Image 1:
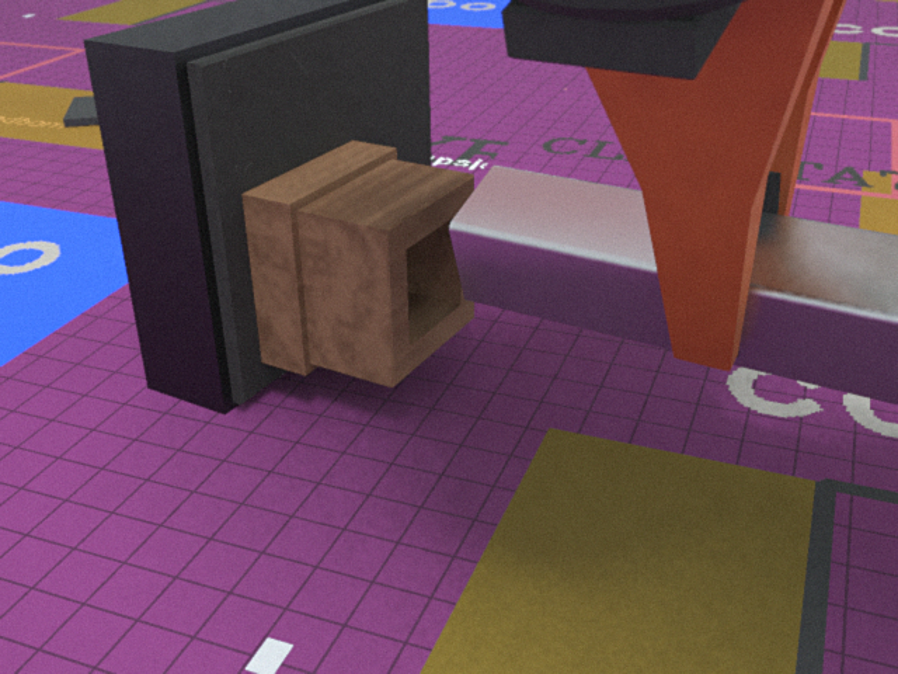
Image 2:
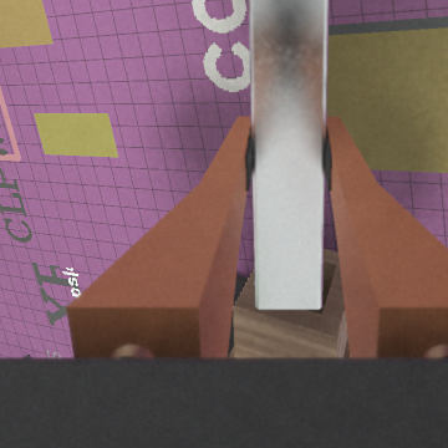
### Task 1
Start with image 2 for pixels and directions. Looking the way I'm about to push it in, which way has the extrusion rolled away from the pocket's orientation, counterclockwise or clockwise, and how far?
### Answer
Counterclockwise, 18.7°.
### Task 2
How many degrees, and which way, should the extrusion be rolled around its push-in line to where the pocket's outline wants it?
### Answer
18.7° clockwise.
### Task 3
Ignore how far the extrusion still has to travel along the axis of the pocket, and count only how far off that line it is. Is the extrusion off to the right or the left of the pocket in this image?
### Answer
The left
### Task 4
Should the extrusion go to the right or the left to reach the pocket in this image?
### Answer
The right
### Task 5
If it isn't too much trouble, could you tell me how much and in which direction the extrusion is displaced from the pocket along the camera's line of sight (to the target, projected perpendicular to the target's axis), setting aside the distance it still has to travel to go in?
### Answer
12.0 mm toward the camera
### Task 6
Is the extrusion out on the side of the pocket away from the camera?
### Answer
No
